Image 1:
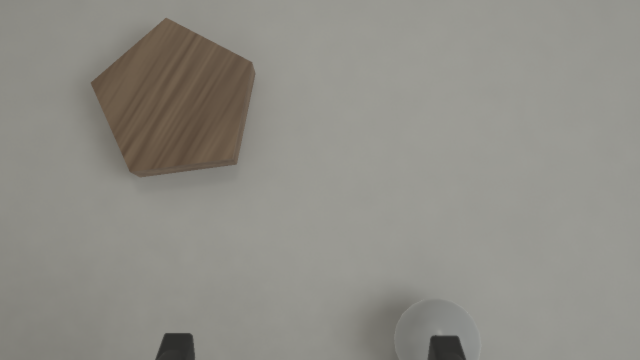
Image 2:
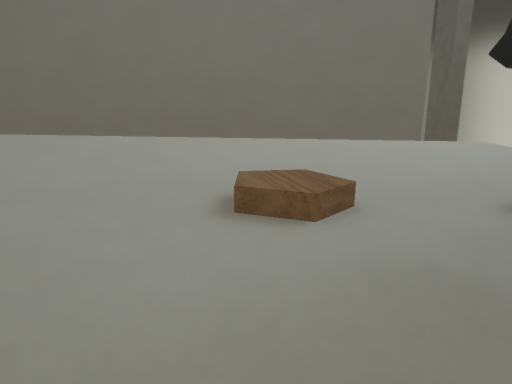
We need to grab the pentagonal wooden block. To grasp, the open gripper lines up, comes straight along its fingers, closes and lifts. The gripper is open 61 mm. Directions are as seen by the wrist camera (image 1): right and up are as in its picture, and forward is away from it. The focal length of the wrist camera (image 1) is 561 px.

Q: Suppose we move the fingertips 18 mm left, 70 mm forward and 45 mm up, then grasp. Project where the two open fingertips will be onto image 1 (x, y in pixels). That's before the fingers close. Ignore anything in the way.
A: (189, 175) and (347, 177)

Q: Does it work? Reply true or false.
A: false
